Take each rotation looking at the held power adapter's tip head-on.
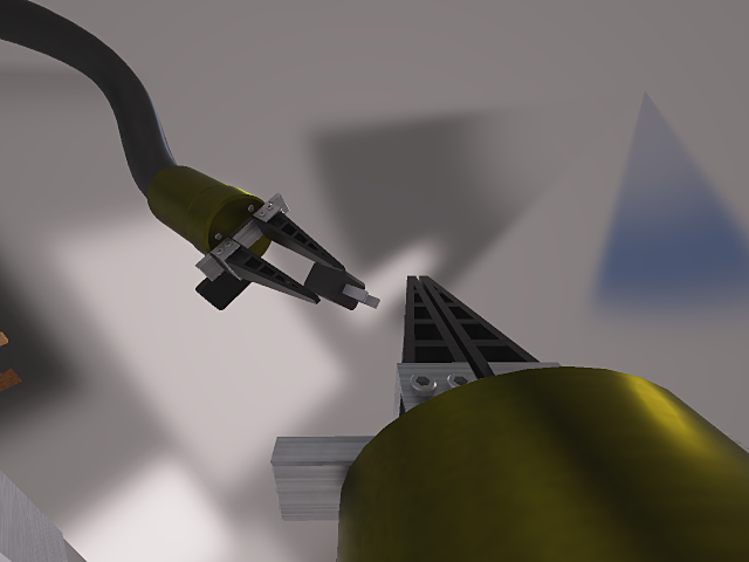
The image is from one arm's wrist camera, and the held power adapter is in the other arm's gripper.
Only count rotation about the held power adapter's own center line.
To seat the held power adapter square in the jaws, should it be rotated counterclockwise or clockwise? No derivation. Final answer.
Clockwise
